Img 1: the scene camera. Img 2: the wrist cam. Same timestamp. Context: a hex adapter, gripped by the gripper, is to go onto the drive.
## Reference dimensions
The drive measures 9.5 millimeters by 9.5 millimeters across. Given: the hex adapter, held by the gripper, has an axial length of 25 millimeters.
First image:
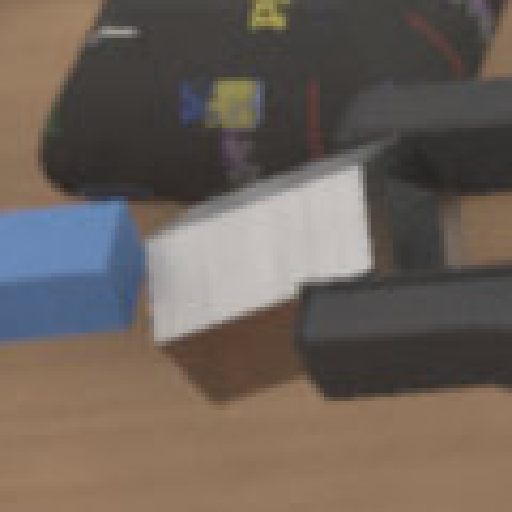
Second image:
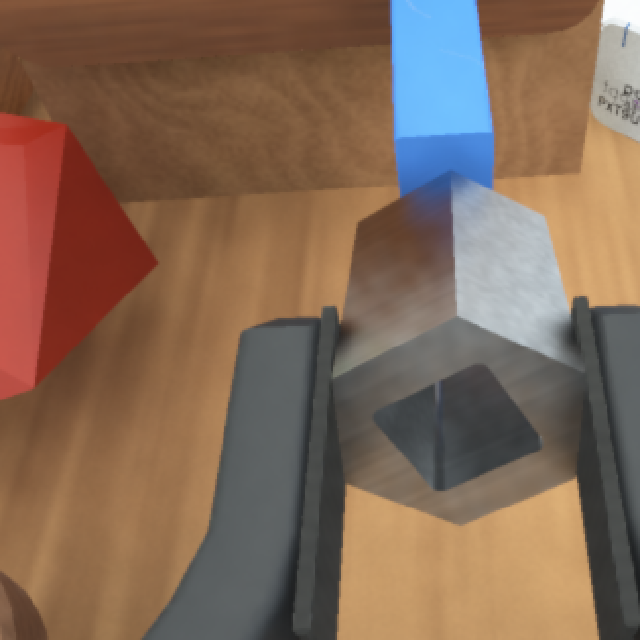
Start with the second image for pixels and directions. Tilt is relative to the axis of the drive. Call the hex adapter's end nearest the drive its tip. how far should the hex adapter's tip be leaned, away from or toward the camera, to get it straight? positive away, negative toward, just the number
-20°

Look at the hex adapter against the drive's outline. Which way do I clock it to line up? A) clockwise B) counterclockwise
A

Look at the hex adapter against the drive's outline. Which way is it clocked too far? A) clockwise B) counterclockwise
B

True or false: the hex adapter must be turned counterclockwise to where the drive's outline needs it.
False

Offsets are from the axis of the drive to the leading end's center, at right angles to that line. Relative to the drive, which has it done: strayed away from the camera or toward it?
away

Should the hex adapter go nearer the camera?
Yes

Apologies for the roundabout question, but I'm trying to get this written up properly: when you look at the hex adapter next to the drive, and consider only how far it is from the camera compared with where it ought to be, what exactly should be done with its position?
Move it closer to the camera
